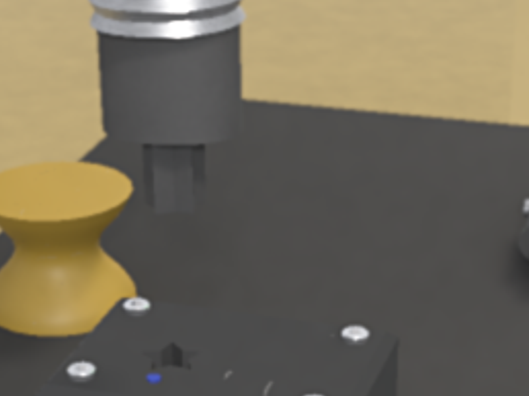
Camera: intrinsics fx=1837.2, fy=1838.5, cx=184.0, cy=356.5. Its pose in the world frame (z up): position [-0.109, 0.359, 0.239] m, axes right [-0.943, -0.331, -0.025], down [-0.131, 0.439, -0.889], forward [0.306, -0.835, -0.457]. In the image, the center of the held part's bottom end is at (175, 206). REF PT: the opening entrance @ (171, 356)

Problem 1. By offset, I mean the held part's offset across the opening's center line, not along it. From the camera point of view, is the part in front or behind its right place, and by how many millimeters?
Behind, 5.1 mm

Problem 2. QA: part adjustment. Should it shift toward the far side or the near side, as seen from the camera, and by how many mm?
Near side, 5.1 mm

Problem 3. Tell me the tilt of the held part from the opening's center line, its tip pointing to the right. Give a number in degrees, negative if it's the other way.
+1

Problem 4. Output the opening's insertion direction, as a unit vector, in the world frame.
[0.00, 0.00, -1.00]

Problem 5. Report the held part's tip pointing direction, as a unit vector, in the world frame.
[-0.04, 0.06, -1.00]

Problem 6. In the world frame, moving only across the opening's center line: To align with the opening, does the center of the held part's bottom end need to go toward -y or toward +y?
+y

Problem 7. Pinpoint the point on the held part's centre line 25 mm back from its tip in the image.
(168, 38)

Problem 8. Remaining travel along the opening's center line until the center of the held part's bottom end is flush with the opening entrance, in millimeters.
22.1 mm

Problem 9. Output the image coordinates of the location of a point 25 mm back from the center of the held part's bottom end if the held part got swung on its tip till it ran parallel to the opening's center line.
(170, 41)

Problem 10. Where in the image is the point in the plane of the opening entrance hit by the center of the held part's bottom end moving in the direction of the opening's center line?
(179, 341)
